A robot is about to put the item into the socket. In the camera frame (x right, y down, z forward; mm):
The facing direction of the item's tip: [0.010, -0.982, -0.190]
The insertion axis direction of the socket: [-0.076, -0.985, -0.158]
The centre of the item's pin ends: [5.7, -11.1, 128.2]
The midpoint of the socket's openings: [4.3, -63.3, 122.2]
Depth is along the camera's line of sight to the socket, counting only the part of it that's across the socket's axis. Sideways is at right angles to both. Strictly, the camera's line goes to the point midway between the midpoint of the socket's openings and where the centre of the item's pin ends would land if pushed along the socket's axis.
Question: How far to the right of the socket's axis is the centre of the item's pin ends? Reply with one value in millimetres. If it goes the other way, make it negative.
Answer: -2.5

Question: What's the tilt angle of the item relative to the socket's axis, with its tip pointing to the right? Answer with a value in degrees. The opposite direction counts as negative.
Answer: 5

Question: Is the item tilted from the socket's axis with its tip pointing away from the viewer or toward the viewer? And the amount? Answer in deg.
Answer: 2° toward

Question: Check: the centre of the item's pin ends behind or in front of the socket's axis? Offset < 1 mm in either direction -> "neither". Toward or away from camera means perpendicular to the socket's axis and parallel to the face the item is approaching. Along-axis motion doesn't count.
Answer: in front
